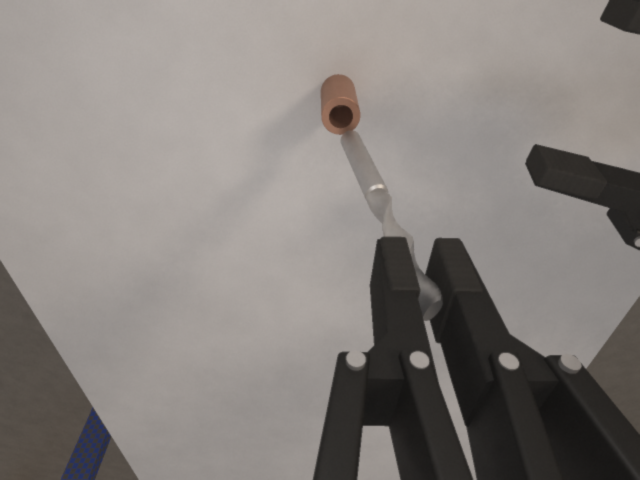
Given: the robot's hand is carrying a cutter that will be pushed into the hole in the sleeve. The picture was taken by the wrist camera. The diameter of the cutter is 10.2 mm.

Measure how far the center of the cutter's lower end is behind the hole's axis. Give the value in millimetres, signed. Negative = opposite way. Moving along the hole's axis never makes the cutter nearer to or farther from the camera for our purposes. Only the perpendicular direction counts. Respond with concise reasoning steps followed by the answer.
Leading end at [349, 138], hole at [340, 116]
Gap along the axis ≈ 2.3 mm
Pushed straight in, it lands at [349, 136]
Its miss has a component of 20.9 px away from the viewer
Scale that way ≈ 1.87 px/mm
Offset = 20.9 / 1.87 = 11.2 mm
Answer: 11.2
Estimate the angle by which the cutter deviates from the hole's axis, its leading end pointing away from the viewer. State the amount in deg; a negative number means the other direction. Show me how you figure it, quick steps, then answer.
Leading end at [349, 138]
50 mm back along its center line: [377, 195]
If it were straight, that would be at [357, 191]
The difference has a component of 7.9 px away from the viewer
At about 2.01 px/mm, that's 7.9 / 2.01 = 3.9 mm
Its rear end leans asin(3.9 / 50) = 4° that way, so its leading end points toward the viewer
Answer: -4
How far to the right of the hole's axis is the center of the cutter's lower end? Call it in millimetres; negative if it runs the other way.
2.9
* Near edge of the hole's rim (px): [339, 104]
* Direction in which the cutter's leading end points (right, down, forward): [-0.18, -0.66, 0.73]
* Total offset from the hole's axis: 11.6 mm
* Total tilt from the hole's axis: 10°
